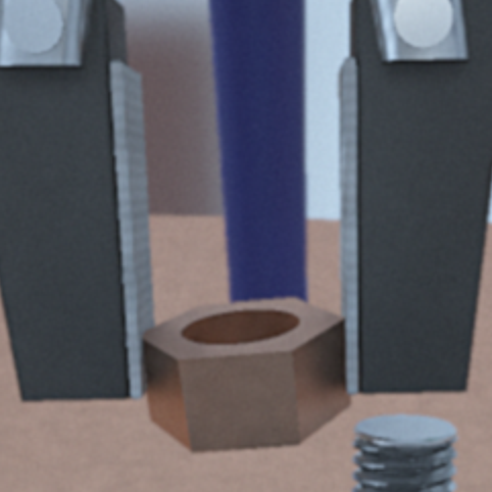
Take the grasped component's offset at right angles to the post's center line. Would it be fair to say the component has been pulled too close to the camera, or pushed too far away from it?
pulled

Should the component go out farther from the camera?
Yes

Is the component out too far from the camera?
No

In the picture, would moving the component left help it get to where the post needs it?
No

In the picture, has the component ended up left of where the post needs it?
Yes

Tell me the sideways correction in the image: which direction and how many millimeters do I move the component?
Right, 14 mm

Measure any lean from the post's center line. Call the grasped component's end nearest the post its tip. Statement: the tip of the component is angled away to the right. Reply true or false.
true

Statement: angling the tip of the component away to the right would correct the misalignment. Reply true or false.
false

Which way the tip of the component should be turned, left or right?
It should be turned to the left.

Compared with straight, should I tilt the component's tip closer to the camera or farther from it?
Closer to the camera.
